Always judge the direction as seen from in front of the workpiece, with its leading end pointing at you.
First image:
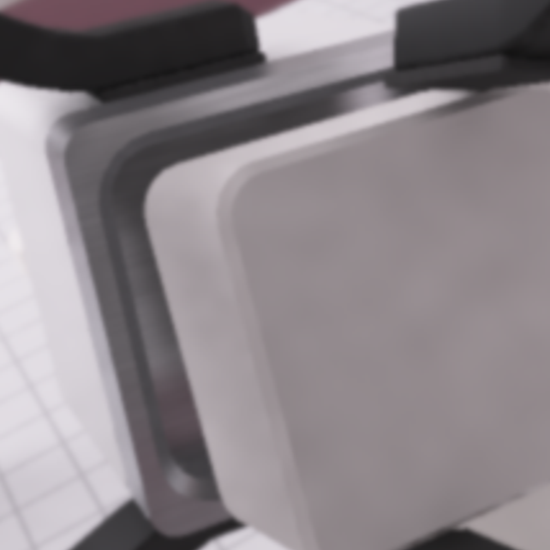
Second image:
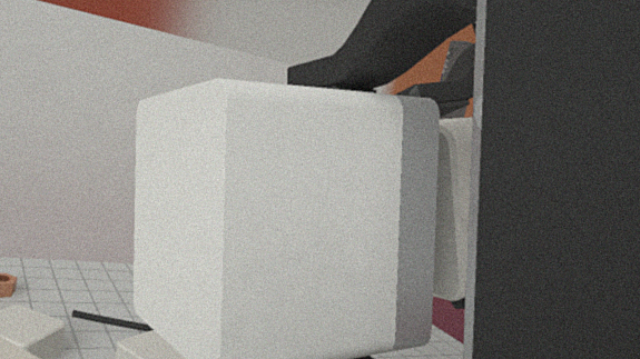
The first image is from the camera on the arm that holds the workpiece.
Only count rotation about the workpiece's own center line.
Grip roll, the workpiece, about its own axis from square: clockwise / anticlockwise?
clockwise
